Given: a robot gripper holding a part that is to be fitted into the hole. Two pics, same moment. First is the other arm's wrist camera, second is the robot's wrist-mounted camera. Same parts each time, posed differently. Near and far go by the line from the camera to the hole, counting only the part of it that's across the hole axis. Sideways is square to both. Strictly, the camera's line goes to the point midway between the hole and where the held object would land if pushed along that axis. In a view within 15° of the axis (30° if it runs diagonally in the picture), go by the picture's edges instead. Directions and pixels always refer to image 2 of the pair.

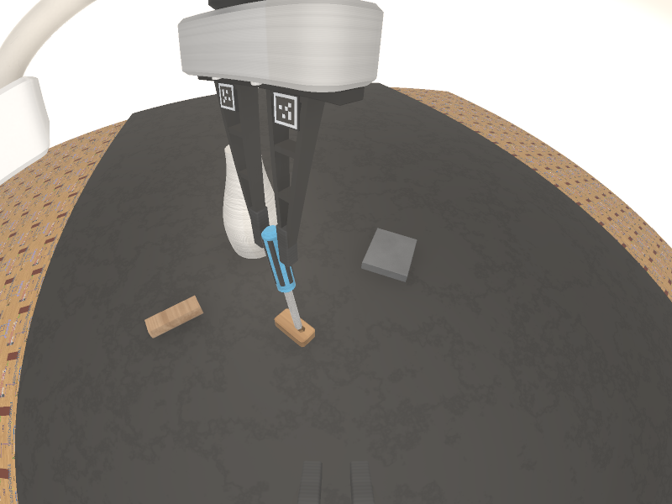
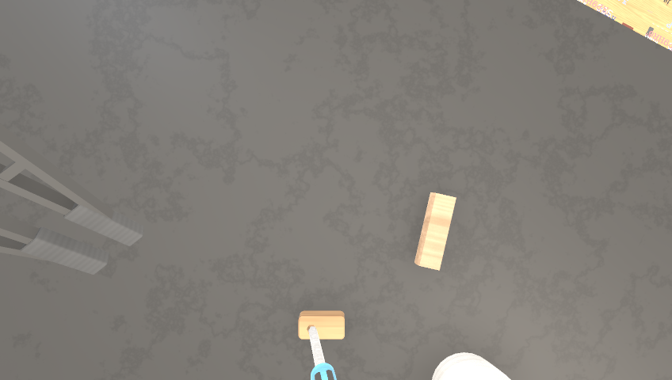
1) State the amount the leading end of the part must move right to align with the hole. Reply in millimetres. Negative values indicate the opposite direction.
-1.1

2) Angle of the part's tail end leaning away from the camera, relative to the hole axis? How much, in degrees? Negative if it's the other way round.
-2

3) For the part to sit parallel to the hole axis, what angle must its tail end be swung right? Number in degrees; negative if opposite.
-12
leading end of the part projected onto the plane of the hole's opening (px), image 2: (313, 327)
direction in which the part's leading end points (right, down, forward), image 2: [-0.21, -0.01, 0.98]

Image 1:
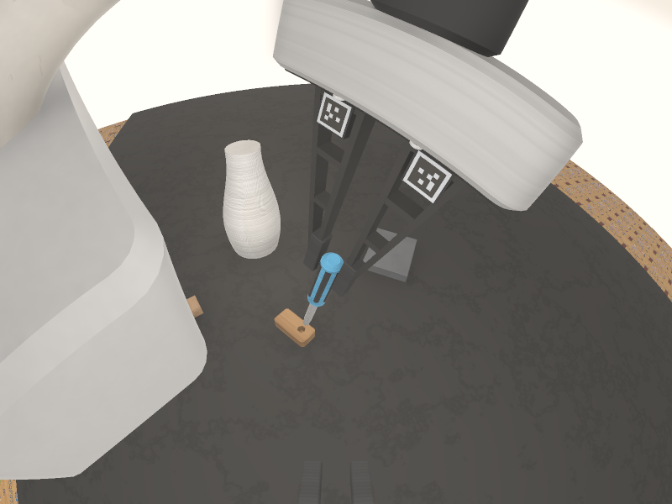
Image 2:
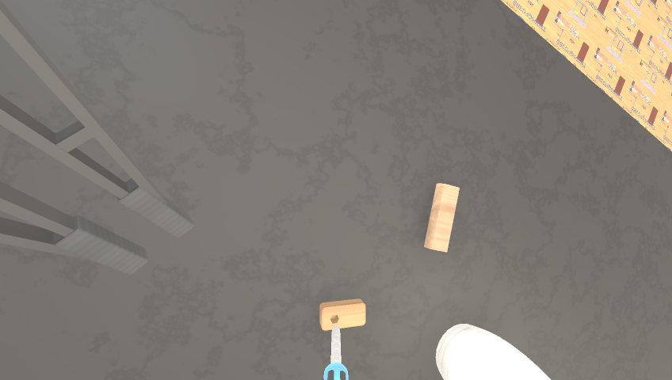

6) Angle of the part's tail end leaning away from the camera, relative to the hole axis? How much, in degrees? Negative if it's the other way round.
-6

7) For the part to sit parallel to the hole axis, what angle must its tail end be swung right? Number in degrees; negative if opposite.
13
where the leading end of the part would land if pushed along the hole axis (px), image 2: (335, 327)
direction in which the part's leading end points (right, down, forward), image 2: [0.00, 0.00, 1.00]

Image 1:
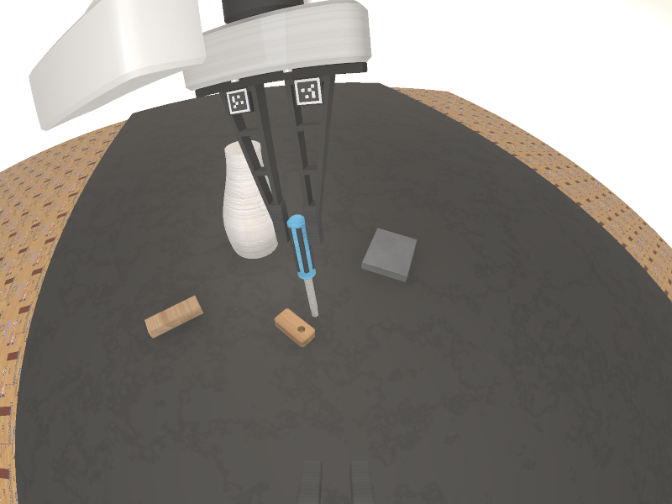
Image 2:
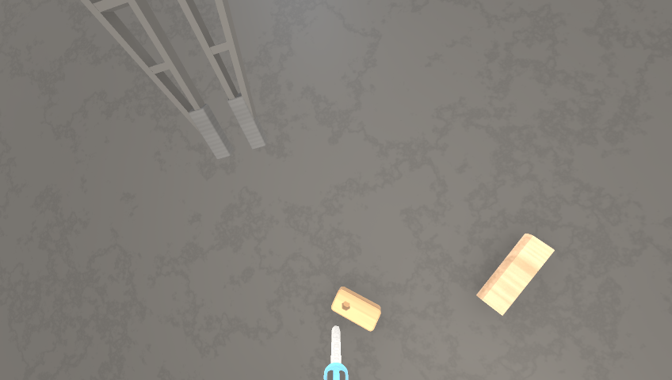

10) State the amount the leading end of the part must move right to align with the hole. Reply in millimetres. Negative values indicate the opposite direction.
0.1

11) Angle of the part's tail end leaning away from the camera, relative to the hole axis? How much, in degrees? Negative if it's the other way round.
1

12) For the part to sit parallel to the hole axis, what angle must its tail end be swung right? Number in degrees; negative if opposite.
-12
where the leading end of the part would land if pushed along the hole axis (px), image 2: (336, 328)
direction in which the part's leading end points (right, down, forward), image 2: [0.00, 0.00, 1.00]

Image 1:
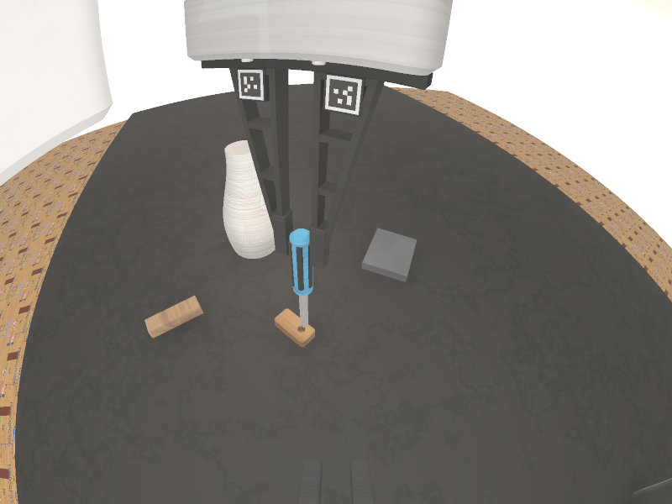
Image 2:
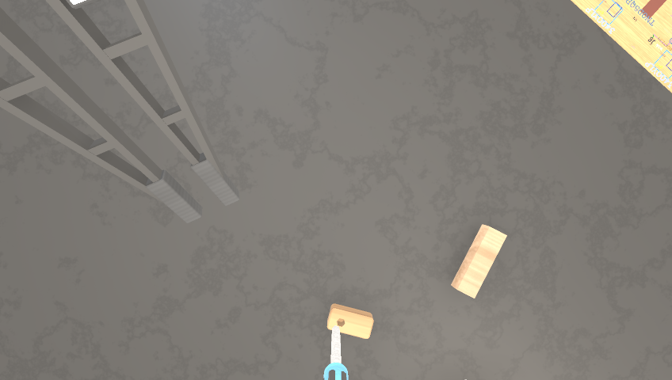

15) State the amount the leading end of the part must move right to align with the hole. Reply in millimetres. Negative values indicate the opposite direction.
4.1

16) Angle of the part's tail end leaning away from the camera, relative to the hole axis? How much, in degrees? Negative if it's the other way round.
0

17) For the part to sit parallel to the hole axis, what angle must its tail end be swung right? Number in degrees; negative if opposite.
0
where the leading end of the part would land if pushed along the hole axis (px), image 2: (335, 321)
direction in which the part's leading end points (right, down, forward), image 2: [0.00, 0.00, 1.00]
